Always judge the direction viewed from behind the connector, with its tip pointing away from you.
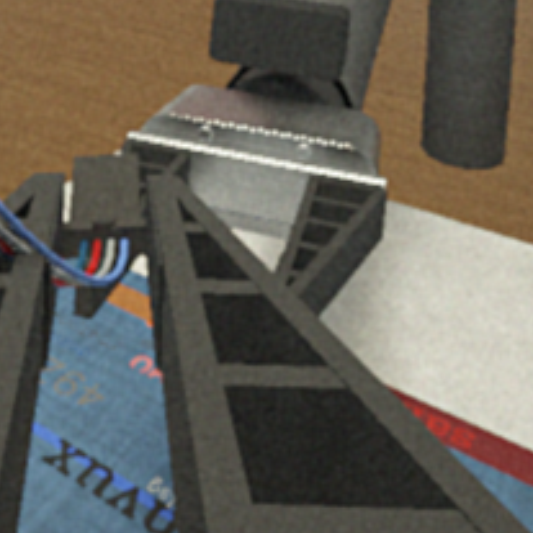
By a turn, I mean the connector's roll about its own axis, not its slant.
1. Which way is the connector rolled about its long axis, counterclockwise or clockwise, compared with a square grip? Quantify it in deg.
Counterclockwise, 5 deg
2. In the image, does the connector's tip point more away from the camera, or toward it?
Away
